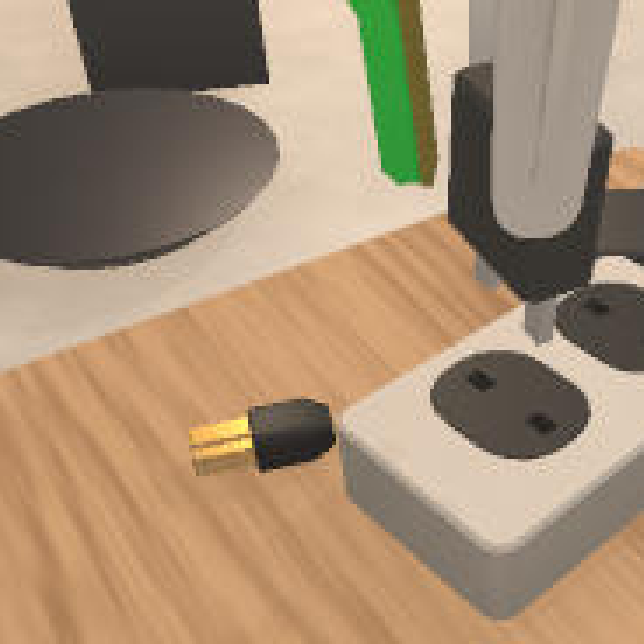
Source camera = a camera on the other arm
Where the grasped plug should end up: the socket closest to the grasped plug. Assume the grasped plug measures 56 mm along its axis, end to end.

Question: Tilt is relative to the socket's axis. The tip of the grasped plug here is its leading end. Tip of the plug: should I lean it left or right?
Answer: Right.
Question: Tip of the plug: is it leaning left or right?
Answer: Left.
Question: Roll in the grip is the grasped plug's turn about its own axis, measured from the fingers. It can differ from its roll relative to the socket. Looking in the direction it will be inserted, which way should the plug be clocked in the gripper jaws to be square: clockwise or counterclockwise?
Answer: Clockwise
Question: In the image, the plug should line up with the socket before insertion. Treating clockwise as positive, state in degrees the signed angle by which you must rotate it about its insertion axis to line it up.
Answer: -12°
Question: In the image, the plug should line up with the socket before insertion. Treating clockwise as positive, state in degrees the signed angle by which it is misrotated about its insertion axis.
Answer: +12°
